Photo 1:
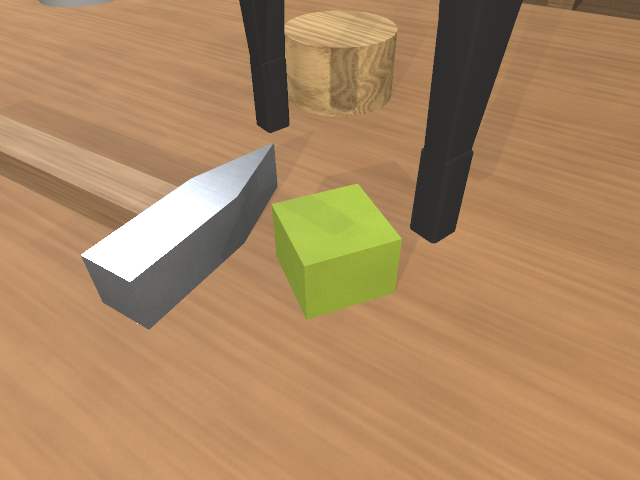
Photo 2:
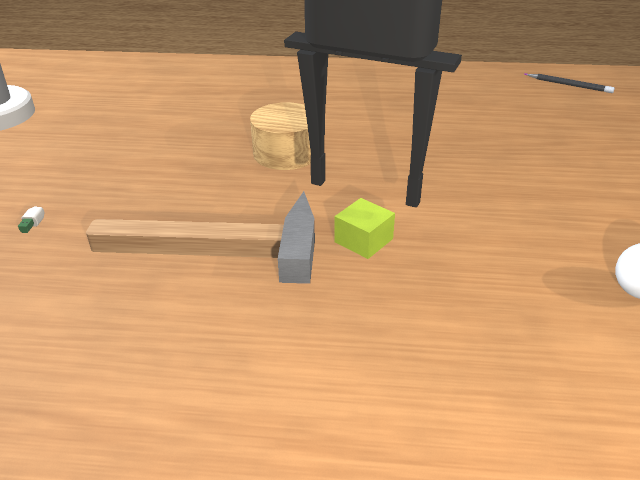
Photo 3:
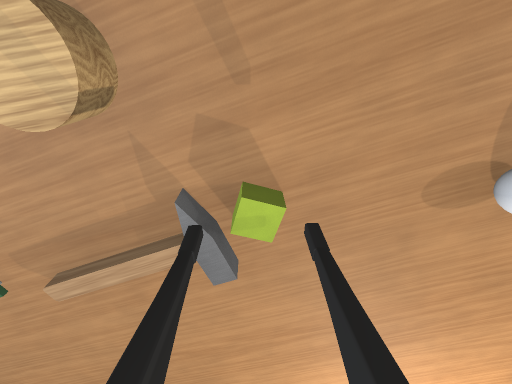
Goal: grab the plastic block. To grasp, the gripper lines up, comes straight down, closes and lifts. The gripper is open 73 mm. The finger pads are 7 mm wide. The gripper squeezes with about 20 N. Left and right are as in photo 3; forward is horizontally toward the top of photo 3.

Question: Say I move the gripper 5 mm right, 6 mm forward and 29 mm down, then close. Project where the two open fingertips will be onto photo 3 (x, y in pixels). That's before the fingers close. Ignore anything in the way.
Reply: (214, 201) and (303, 200)

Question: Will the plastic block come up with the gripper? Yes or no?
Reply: Yes

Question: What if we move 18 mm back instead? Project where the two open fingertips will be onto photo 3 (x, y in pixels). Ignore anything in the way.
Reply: (205, 249) and (301, 247)

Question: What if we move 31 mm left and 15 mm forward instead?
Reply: (155, 213) and (262, 212)

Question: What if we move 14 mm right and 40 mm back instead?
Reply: (225, 270) and (316, 268)

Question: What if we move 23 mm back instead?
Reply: (206, 254) and (301, 252)

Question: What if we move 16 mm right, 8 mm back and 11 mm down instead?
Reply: (227, 229) and (320, 227)
